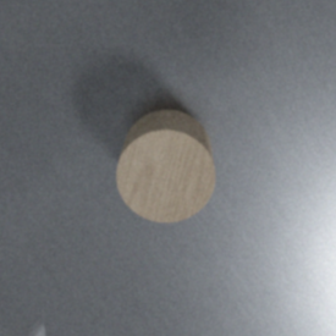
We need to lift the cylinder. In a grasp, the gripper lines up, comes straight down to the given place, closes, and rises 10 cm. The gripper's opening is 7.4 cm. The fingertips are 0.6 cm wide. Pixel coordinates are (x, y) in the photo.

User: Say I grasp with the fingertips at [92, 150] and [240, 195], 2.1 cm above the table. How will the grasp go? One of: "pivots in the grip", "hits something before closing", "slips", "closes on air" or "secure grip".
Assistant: secure grip
